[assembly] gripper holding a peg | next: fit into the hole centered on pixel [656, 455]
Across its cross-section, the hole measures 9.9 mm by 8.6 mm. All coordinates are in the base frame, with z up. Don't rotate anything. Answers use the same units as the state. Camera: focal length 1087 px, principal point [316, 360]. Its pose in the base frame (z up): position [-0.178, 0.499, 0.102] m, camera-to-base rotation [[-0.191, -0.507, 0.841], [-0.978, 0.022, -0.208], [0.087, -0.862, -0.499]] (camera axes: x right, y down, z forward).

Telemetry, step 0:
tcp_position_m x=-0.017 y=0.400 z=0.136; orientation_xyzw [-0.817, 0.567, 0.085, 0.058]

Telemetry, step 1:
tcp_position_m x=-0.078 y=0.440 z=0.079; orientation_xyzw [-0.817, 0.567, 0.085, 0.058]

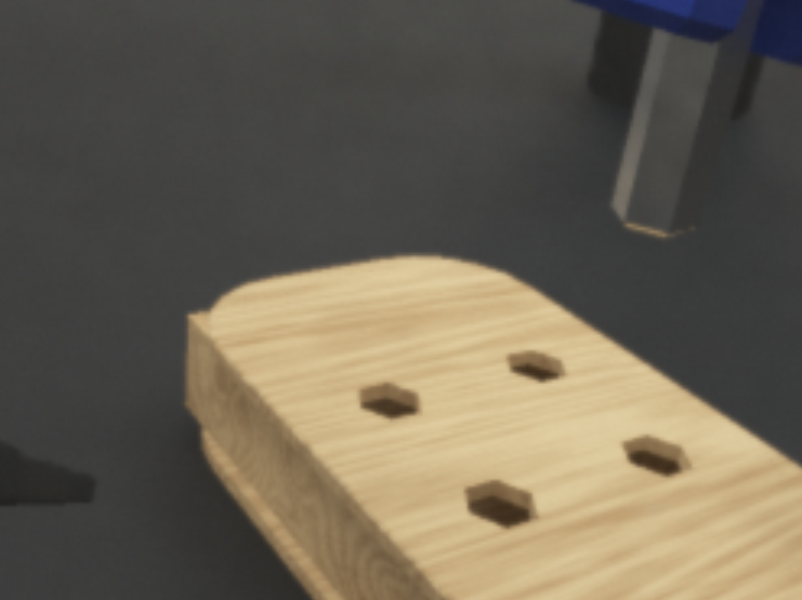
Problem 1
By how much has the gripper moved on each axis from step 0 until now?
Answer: x=-0.061 y=0.040 z=-0.057
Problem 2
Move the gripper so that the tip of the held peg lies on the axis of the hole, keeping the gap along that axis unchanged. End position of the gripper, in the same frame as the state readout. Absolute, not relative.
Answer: x=-0.071 y=0.427 z=0.079
